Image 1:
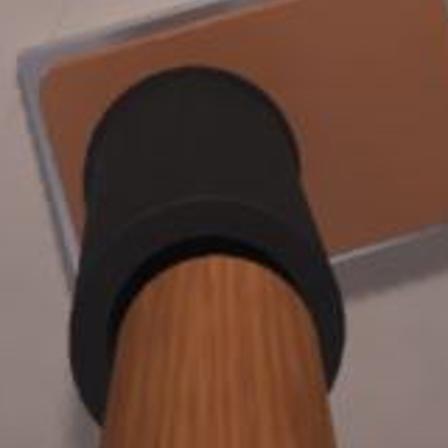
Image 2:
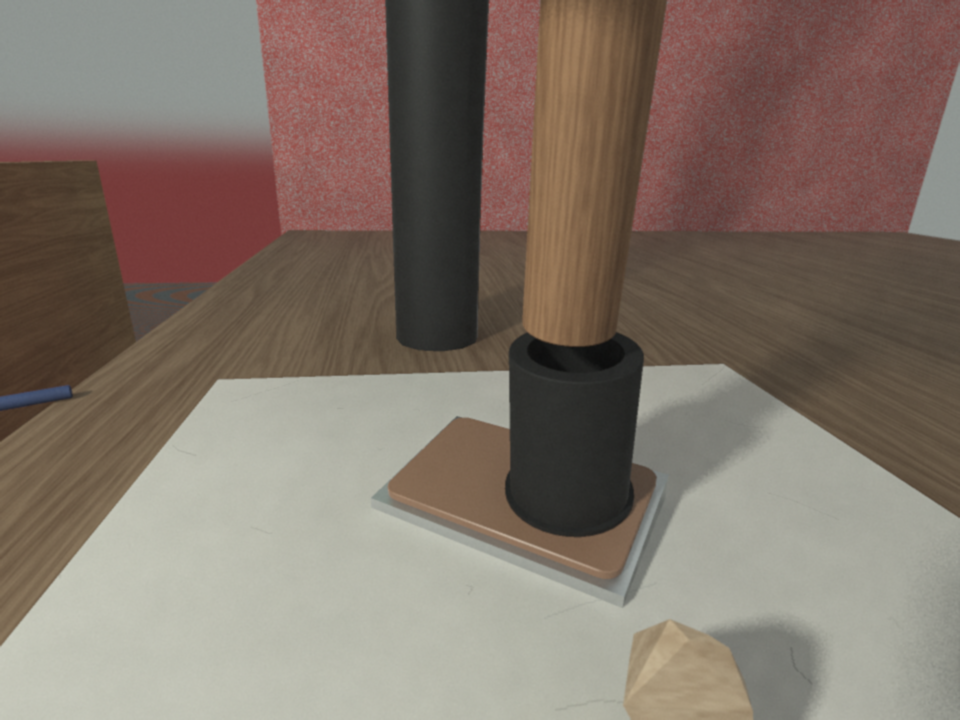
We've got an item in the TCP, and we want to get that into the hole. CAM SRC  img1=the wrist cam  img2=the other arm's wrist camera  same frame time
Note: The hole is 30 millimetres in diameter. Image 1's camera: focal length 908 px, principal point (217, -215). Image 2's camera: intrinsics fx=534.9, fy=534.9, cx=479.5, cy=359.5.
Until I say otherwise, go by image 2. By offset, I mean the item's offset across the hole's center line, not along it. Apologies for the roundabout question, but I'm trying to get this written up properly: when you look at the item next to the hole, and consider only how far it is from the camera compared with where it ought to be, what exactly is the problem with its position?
It's too close to the camera
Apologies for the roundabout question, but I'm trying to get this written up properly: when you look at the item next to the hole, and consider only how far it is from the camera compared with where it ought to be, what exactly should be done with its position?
Move it farther from the camera
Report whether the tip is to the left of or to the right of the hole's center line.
Left
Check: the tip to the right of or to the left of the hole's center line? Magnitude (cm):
0.22 cm left
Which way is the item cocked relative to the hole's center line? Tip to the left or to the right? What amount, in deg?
3° left
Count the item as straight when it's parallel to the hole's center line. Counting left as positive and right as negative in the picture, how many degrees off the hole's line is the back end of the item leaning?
-3°
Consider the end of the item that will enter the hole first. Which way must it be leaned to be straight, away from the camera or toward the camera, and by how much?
Toward the camera, 2°
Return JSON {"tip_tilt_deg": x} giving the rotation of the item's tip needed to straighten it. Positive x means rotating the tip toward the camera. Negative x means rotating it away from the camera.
{"tip_tilt_deg": 2}
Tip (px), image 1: (217, 358)
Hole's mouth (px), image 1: (208, 336)
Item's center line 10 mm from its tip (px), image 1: (217, 407)
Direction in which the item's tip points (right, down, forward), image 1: [0.00, 0.00, 1.00]
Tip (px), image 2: (568, 323)
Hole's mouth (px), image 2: (575, 350)
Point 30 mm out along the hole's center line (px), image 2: (579, 255)
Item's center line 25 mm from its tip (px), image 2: (577, 242)
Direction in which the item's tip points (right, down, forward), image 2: [-0.01, 0.87, 0.50]
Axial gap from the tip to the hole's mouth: 0.96 cm
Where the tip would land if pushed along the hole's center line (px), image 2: (567, 352)
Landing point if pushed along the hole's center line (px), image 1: (213, 316)
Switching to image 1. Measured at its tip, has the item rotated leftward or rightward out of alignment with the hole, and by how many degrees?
Rightward, 4°
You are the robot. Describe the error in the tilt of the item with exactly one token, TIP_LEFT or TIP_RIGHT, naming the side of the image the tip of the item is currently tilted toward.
TIP_RIGHT
